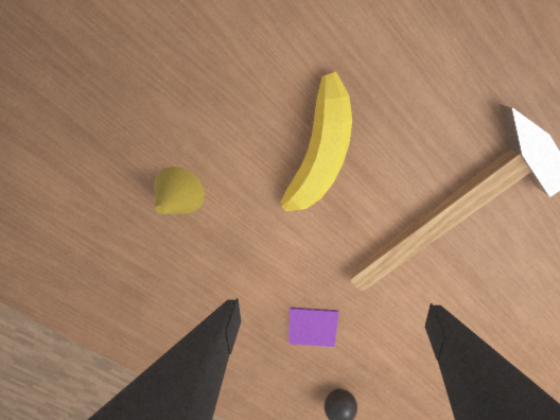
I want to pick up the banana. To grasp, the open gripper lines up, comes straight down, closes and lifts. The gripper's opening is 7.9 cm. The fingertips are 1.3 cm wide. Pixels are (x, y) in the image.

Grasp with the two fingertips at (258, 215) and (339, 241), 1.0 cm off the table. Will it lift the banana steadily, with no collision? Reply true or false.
false
